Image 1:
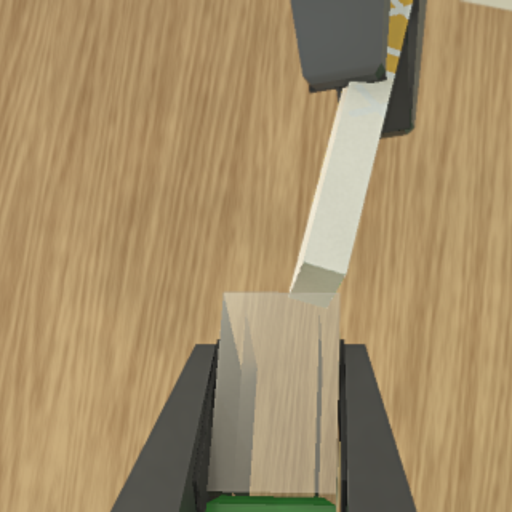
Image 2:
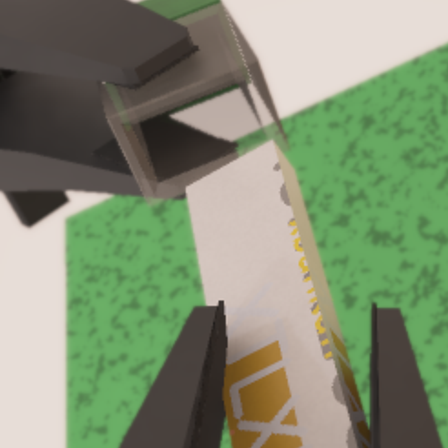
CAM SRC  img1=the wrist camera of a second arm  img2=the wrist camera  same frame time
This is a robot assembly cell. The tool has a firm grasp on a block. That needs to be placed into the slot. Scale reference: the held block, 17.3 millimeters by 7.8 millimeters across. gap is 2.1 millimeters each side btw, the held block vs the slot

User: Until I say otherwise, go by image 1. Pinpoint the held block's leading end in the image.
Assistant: (315, 286)
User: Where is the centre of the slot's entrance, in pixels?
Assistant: (286, 333)
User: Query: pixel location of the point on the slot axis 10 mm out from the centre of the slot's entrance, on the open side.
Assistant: (289, 283)
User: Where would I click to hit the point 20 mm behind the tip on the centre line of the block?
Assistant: (339, 191)
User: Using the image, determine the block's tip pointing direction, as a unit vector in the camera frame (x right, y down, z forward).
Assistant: [-0.22, 0.93, -0.28]
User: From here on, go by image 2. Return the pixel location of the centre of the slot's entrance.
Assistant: (202, 135)
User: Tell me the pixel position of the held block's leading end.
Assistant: (240, 178)
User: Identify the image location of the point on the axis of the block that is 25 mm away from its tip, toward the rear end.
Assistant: (263, 278)
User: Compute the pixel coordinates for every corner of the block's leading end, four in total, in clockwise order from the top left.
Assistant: (185, 186), (272, 138), (294, 169), (209, 215)
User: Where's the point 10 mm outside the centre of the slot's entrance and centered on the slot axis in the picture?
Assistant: (212, 158)
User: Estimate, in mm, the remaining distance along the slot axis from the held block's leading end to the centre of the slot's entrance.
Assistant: 11 mm
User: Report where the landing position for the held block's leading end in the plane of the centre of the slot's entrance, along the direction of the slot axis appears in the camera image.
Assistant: (227, 151)
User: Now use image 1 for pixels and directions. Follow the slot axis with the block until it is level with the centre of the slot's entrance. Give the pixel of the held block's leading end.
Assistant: (313, 342)
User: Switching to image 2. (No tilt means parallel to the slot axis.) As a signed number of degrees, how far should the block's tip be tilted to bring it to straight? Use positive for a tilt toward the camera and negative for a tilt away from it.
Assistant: -12°
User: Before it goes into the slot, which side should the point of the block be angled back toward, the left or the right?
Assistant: It should be angled back toward the left.
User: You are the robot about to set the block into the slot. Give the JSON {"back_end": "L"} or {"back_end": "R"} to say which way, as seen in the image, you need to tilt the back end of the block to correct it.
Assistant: {"back_end": "R"}
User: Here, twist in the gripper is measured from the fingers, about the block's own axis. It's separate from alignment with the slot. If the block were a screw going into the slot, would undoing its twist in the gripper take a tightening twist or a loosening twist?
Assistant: It would take a tightening twist of 26 degrees.
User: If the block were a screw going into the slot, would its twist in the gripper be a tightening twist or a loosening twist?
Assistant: It would be a loosening twist of 26 degrees.
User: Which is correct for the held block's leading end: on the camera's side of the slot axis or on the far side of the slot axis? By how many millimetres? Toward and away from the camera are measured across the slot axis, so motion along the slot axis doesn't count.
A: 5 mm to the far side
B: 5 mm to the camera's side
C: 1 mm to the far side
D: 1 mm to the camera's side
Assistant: A
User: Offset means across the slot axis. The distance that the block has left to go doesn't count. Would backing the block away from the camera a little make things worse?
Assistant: Yes
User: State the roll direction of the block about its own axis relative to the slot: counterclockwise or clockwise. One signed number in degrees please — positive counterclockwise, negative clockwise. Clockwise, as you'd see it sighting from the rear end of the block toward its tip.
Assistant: 13
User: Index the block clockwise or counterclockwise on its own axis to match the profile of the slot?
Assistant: Clockwise
